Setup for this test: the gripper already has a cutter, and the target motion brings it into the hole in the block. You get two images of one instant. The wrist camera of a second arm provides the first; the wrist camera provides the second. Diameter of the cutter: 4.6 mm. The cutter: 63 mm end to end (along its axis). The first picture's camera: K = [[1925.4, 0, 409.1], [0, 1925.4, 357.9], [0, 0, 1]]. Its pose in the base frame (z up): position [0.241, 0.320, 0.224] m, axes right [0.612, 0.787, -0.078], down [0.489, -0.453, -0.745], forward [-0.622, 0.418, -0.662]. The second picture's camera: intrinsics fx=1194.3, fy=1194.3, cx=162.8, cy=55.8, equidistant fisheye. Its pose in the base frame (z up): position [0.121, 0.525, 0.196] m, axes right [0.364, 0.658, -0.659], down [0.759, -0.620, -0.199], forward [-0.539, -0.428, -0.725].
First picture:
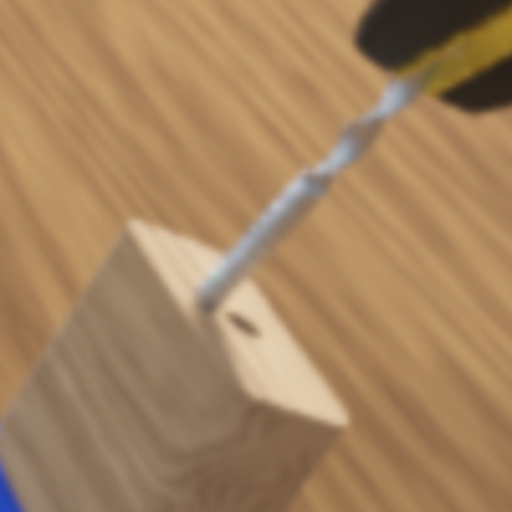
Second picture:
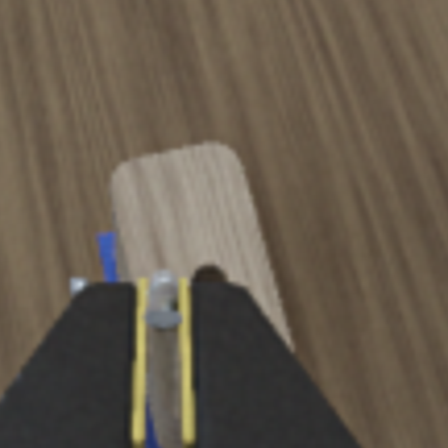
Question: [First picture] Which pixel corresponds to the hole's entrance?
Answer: (243, 324)
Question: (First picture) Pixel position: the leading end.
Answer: (203, 301)
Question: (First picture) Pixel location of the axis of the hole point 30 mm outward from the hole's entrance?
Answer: (354, 161)
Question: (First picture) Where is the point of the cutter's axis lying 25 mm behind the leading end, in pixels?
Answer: (302, 196)
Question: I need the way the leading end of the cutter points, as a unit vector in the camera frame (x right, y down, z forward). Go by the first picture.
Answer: [-0.61, 0.57, 0.56]
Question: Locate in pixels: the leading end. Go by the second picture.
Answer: (163, 283)
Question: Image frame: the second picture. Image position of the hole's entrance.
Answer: (209, 281)
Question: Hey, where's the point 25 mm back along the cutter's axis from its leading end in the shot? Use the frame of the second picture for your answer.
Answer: (163, 294)
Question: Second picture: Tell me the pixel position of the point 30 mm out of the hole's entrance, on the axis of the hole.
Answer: (220, 221)
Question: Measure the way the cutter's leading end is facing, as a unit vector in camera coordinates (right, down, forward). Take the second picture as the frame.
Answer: [0.00, 0.13, 0.99]
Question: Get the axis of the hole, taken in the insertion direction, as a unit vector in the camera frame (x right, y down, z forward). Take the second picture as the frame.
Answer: [-0.02, 0.46, 0.89]
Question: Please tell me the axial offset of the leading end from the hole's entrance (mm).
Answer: 0.8
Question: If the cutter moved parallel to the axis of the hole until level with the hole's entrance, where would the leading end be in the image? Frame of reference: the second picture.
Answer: (163, 284)
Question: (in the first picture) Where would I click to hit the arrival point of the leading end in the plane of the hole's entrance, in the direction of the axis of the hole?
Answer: (201, 305)
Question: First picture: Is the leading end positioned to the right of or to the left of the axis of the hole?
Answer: left
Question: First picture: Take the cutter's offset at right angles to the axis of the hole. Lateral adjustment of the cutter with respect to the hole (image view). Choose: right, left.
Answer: Right
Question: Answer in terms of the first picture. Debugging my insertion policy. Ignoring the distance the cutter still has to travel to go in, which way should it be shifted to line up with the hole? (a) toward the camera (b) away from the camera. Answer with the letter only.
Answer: b
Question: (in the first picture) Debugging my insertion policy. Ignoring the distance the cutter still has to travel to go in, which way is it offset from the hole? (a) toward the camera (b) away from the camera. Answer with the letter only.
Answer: a
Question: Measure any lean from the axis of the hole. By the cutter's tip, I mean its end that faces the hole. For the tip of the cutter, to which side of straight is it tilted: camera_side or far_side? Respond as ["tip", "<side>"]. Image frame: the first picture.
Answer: ["tip", "far_side"]
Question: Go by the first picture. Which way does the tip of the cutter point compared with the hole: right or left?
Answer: Left
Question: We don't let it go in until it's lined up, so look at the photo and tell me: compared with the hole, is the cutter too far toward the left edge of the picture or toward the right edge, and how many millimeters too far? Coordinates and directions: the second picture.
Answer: Toward the left edge, 7.6 mm
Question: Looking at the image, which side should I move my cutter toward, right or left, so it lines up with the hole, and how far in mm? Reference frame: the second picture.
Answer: Right, 7.6 mm
